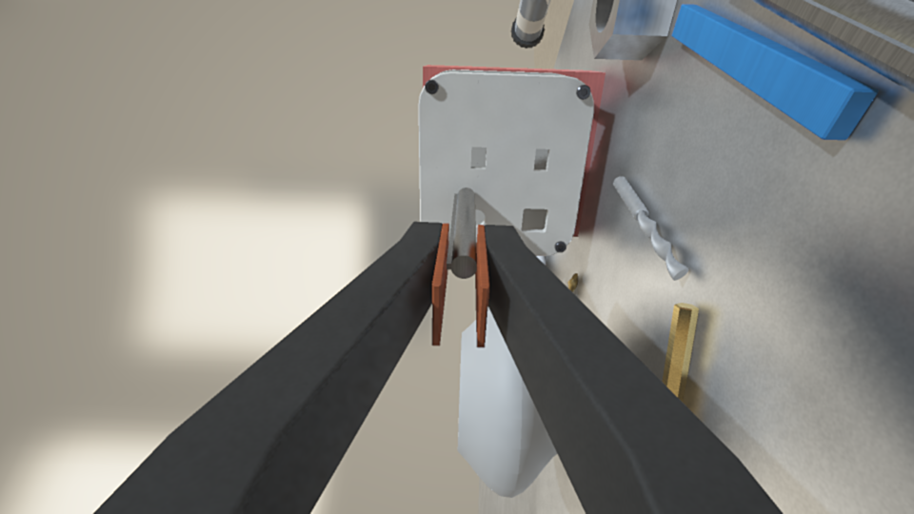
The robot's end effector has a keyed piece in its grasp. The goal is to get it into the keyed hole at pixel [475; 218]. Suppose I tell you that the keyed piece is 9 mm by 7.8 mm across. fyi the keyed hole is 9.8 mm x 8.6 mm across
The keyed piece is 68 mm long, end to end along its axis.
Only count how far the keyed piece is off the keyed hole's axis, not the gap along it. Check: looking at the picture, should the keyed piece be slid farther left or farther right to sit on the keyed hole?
Farther right
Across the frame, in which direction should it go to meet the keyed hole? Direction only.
right
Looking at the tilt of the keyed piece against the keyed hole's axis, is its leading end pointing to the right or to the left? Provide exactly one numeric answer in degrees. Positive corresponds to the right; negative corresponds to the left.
0
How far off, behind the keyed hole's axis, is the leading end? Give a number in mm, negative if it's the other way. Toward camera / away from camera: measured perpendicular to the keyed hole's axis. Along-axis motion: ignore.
-11
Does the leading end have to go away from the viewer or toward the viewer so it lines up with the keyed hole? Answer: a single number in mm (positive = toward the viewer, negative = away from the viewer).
-11
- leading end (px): (466, 196)
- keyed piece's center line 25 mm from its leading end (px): (465, 216)
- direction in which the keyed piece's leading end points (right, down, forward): [0.02, -0.44, 0.90]
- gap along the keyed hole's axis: 1 mm
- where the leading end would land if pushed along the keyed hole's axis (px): (466, 195)
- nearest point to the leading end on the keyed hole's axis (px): (475, 219)
